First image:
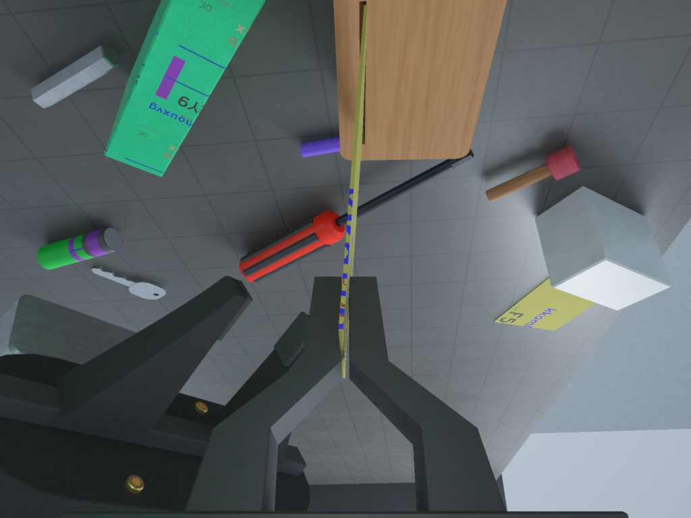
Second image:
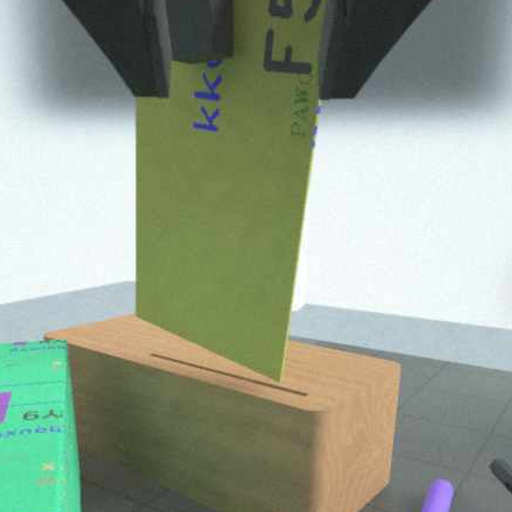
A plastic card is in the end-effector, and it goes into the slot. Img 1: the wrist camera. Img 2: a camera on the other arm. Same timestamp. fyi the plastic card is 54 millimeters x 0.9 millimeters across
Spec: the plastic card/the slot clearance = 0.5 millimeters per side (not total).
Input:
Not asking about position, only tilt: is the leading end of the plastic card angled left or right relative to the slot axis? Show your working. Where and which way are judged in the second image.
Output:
Leading end at (201, 346)
50 mm back along its center line: (213, 152)
If it were straight, that would be at (198, 150)
The difference has a component of 15.0 px right
At about 4.19 px/mm, that's 15.0 / 4.19 = 3.6 mm
Its tail end leans asin(3.6 / 50) = 4° that way, so its leading end points left
=> left
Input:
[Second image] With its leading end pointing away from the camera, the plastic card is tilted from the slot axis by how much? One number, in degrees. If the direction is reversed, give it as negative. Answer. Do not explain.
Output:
10
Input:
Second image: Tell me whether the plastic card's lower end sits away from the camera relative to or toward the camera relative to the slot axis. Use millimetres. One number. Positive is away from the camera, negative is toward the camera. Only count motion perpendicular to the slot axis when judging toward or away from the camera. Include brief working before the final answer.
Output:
The second image: leading end at (201, 346), slot at (220, 372)
The first image: leading end at (363, 78), slot at (362, 82)
Let g be the gap along the axis, d the offset away from the second image's camera, and s the offset to the right in the second image
s ≈ -4.9 mm
In the second image it looks 7.1 mm out along the axis: 0.95 g + 0.32 d + 0.01 s = 7.1
In the first image it looks 0.2 mm across the axis (right is positive): 0.77 d + 0.64 s = 0.2
Solving: g = 6.1 mm, d = 4.3 mm
=> 4.3
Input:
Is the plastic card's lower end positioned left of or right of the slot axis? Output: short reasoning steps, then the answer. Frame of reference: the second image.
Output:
Leading end at (201, 346), slot at (220, 372)
Gap along the axis ≈ 6.1 mm
Pushed straight in, it lands at (202, 367)
Its miss has a component of 17.7 px left
Scale that way ≈ 3.65 px/mm
Offset = 17.7 / 3.65 = 4.8 mm
=> left
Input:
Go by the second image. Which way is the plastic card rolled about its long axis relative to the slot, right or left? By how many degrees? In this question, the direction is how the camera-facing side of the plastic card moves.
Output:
1° left
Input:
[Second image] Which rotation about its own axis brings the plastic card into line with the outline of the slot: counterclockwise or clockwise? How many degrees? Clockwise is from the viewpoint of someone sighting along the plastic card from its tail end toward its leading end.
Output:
1° counterclockwise
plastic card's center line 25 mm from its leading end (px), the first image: (358, 147)
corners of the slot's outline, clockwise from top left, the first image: (359, 2), (366, 2), (364, 143), (359, 143)
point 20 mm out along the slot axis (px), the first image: (363, 126)
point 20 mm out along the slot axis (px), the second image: (219, 299)
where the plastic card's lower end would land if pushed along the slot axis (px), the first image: (362, 65)
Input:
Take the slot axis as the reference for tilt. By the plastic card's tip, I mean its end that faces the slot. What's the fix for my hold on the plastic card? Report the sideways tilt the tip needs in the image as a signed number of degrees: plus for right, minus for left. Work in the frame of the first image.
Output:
-5°
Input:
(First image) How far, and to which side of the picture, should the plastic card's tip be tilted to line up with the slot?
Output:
5° to the left
